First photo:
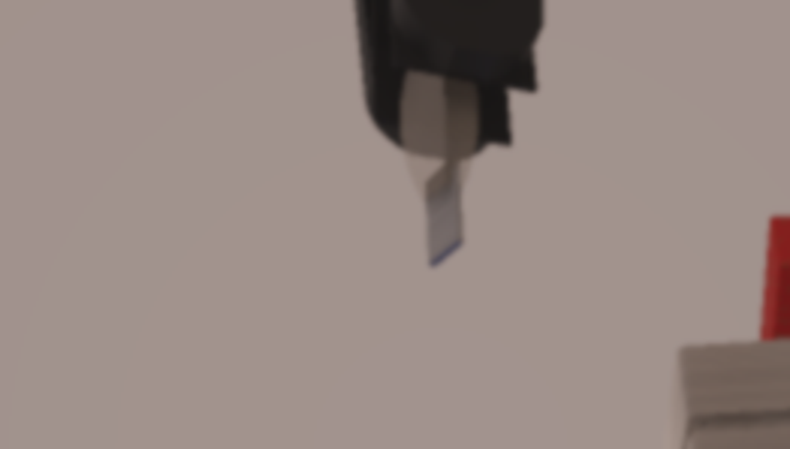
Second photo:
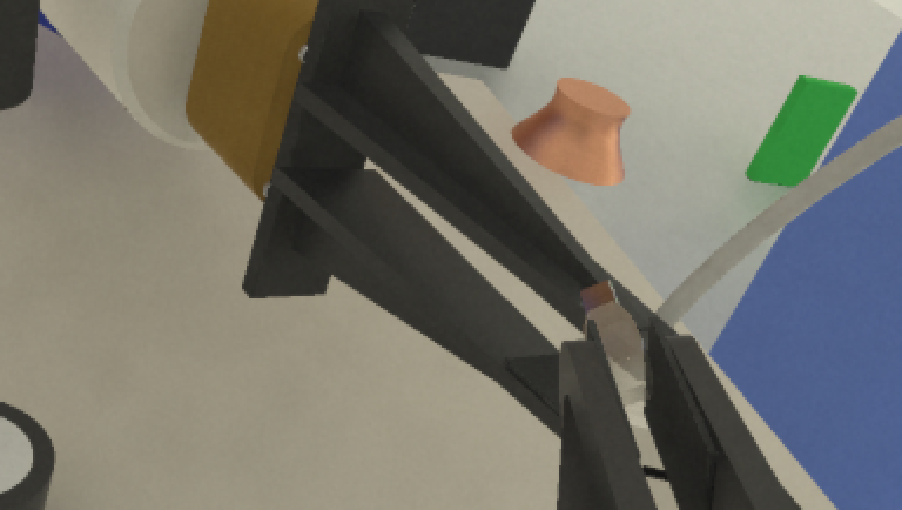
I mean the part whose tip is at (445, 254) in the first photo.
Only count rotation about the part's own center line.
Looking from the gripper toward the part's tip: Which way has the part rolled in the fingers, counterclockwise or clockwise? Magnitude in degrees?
counterclockwise, 22°
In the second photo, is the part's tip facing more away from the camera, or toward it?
away
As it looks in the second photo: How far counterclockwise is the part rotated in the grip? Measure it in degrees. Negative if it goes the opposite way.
22
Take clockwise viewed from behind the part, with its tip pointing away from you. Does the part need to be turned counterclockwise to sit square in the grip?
no
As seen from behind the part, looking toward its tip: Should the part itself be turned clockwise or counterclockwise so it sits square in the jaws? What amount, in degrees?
clockwise, 22°
